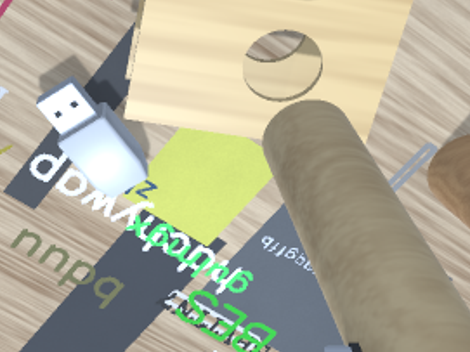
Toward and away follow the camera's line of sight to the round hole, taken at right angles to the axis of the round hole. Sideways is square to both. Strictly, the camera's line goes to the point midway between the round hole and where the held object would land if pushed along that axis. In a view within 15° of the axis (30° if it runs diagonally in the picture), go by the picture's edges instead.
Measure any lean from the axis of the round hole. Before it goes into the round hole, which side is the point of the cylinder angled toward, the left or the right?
It's angled toward the left.

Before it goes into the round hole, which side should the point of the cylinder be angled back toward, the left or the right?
It should be angled back toward the right.

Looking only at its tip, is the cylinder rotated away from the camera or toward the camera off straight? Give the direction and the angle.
Toward the camera, 2°
